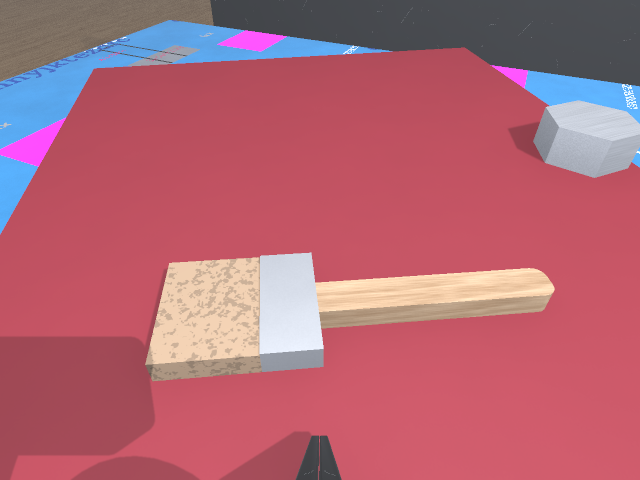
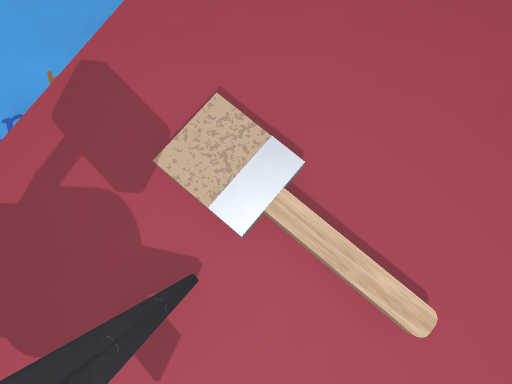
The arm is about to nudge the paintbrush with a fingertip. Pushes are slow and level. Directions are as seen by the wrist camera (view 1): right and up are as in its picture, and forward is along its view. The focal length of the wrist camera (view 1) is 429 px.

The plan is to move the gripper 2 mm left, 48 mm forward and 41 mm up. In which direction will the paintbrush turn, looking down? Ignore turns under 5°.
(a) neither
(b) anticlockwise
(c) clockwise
a
